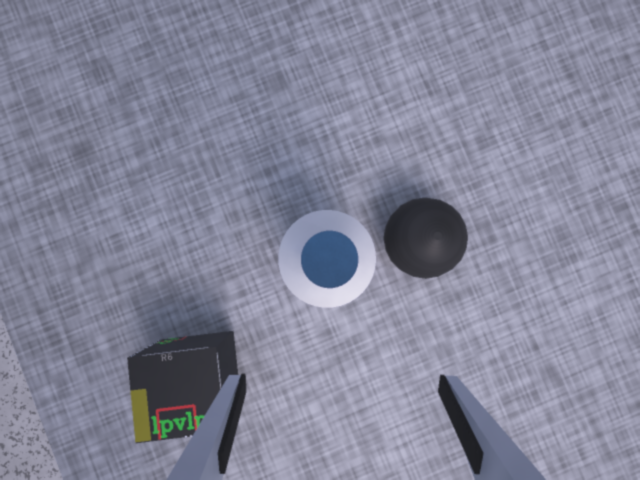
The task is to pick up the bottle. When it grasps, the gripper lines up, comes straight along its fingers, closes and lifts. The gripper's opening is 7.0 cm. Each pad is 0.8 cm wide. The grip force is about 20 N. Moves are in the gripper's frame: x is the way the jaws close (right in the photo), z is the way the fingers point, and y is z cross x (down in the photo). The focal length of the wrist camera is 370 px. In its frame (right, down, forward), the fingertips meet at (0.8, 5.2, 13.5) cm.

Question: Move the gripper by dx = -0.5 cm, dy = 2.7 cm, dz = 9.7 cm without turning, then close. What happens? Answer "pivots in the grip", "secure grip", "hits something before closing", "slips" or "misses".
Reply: misses

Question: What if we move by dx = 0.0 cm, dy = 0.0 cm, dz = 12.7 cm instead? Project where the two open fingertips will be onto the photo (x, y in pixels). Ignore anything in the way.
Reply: (279, 259) and (381, 259)

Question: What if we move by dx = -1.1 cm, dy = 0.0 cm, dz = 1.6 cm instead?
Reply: (226, 355) and (400, 356)

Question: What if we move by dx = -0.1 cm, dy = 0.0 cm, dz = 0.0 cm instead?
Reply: (243, 382) and (435, 382)

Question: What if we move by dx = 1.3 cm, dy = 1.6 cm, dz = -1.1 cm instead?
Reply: (280, 441) and (479, 442)
